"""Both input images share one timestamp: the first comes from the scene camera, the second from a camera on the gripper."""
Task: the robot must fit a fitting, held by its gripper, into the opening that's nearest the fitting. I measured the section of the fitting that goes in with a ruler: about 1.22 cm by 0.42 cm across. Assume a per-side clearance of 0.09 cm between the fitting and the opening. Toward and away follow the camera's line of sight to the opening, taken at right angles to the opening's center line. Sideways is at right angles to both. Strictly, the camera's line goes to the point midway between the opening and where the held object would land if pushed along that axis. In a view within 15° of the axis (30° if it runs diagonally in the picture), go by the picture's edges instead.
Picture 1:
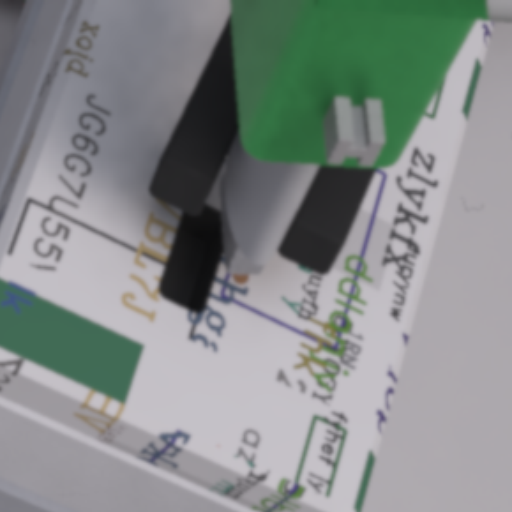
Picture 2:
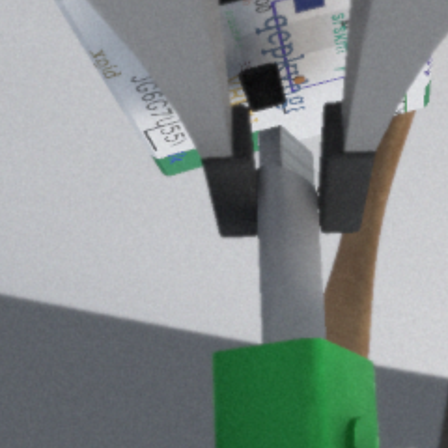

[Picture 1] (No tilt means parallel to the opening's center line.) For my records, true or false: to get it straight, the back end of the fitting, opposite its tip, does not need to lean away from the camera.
False

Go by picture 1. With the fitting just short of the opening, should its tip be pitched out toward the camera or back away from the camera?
Out toward the camera

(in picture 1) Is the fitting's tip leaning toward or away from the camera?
It's leaning away from the camera.

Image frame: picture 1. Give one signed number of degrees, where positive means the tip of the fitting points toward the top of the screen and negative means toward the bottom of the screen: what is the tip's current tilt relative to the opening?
-11

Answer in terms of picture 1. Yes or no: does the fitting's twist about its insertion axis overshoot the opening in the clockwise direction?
No

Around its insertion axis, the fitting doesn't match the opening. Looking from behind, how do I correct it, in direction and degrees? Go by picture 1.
Clockwise by 19°

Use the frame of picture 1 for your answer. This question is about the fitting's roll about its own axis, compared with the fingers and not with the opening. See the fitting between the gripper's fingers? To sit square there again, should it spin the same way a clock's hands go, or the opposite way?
It should spin the same way as a clock's hands, by 25°.

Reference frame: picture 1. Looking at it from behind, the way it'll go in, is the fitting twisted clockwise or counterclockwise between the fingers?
counterclockwise

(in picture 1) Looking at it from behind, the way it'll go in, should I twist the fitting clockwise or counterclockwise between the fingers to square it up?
clockwise

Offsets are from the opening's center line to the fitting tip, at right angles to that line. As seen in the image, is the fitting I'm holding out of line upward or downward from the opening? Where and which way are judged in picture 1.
downward
